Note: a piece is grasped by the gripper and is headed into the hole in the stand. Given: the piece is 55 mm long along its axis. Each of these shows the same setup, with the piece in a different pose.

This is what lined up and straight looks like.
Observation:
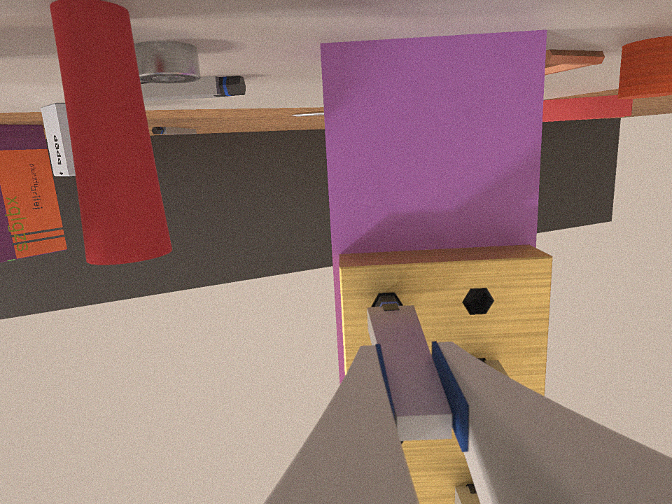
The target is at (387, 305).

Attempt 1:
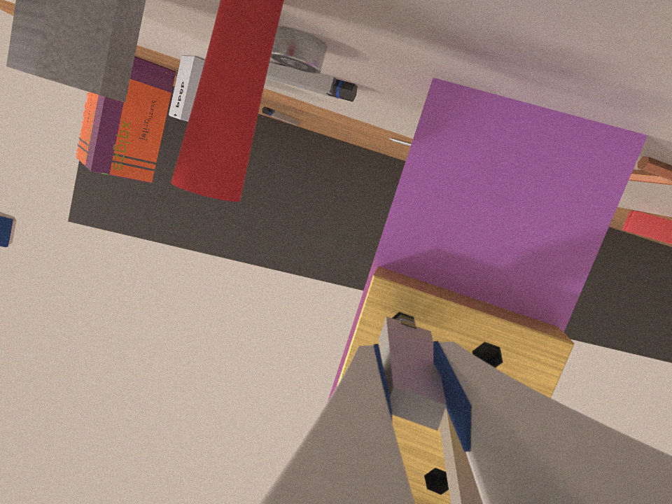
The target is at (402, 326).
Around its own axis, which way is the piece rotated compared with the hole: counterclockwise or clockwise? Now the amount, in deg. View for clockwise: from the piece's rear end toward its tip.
Counterclockwise, 0.5 degrees
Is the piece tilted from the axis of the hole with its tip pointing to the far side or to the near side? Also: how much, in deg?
Far side, 4.8 degrees
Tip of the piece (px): (403, 327)
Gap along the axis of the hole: 0.0063 m

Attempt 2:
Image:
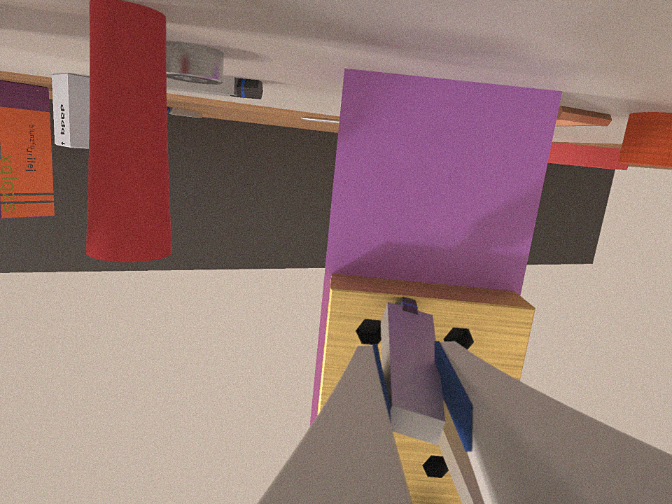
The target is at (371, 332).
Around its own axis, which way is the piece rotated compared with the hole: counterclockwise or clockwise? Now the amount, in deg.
Clockwise, 8.8 degrees
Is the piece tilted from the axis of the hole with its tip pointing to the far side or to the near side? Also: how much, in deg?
Far side, 2.8 degrees
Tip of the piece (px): (405, 308)
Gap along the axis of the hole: 0.0020 m
